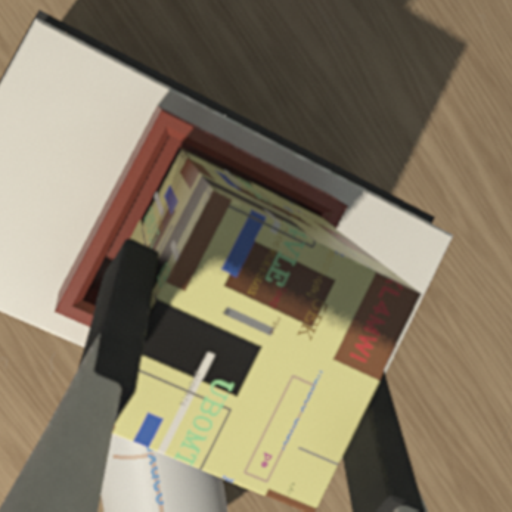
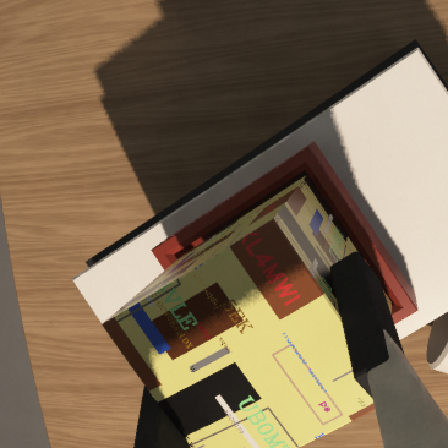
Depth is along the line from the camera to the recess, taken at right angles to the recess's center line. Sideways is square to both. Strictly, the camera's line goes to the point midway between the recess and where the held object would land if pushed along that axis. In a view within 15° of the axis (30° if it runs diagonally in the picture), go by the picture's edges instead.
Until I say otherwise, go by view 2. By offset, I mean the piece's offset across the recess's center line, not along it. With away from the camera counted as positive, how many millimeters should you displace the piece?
1.7 mm
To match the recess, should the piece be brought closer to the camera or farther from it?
Farther
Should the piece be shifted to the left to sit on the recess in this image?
Yes
